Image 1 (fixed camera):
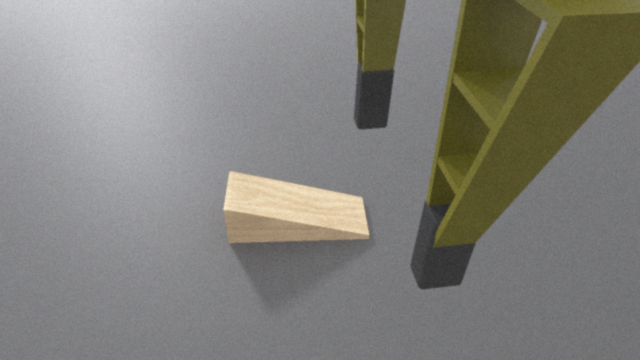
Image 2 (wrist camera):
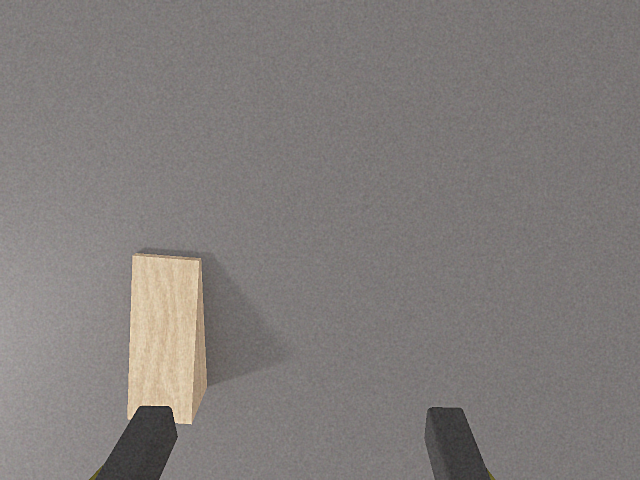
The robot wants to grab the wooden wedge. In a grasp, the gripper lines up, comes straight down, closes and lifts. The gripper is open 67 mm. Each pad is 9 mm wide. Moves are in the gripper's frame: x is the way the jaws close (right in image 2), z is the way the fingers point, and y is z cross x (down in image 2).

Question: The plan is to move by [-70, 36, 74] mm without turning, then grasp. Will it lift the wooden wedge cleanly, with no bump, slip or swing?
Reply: Yes
